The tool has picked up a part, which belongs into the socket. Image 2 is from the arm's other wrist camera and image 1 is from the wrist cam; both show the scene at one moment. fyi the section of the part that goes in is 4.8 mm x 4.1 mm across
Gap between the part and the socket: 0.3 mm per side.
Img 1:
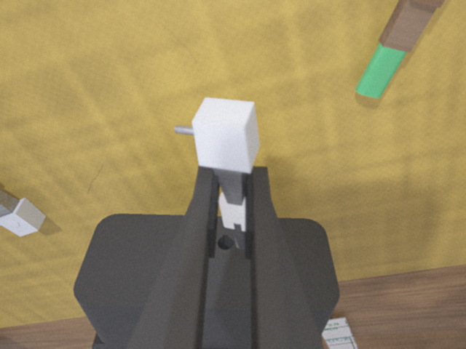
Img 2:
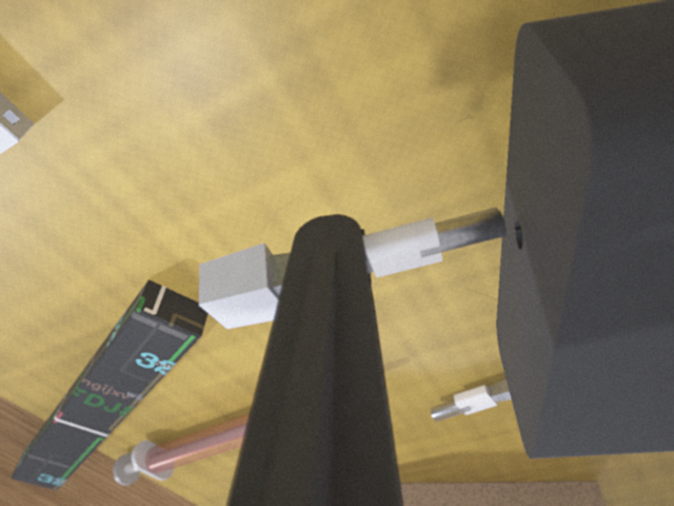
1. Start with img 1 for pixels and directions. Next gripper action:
Swing the part's rear end 7° to the right and 5° further from the camera, pivoting on its leading end. Turn it 16° anticlockwise, as seen from its rear end. Shift the part 5 mm to the left and 2 mm further from the camera. Then push it straight in.

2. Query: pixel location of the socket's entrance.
(225, 243)

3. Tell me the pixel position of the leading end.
(242, 243)

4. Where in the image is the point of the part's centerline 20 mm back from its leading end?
(236, 200)

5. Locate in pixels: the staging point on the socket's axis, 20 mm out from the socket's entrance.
(226, 196)

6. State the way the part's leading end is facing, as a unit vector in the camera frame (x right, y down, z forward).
[0.09, 0.67, 0.74]

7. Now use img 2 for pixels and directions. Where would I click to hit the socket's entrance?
(519, 235)

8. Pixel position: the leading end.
(502, 222)

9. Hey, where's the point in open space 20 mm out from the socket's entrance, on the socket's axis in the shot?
(391, 249)

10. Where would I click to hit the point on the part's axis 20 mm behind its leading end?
(371, 256)

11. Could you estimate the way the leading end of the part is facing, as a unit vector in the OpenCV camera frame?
[0.96, -0.25, -0.15]

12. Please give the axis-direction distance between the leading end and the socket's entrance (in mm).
3 mm

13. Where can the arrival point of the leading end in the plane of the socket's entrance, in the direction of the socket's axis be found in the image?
(525, 220)

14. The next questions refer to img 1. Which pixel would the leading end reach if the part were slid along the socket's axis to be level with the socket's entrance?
(242, 250)

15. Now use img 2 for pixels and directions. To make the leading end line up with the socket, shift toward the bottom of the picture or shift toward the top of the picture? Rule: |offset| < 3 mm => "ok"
ok
